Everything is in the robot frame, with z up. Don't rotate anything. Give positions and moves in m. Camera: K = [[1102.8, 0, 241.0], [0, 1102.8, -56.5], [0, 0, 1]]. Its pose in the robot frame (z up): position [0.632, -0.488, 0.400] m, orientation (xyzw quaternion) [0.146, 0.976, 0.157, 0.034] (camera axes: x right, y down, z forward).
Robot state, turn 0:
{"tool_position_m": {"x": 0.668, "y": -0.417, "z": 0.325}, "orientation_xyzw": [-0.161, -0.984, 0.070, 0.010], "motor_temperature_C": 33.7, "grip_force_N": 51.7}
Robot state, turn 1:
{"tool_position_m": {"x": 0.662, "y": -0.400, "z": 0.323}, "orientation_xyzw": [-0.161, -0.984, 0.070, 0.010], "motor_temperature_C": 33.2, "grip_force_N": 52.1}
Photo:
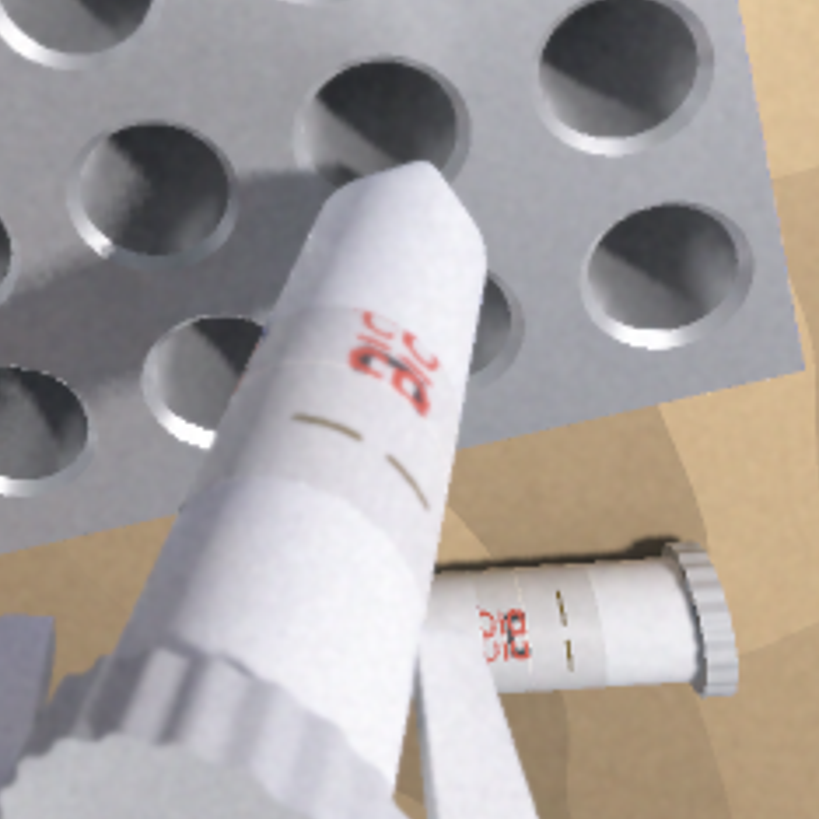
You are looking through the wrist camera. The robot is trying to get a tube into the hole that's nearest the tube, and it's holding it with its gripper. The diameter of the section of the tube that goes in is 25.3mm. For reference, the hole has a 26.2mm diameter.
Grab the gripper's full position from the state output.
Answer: {"x": 0.662, "y": -0.400, "z": 0.323}

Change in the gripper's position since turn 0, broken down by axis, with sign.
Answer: {"x": -0.006, "y": 0.017, "z": -0.002}

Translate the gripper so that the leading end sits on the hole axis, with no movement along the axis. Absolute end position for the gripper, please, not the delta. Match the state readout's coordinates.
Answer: {"x": 0.667, "y": -0.406, "z": 0.323}

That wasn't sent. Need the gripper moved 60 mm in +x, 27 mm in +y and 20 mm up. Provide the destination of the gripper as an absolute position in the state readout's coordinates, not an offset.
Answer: {"x": 0.722, "y": -0.373, "z": 0.343}

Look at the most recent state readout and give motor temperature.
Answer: 33.2 C
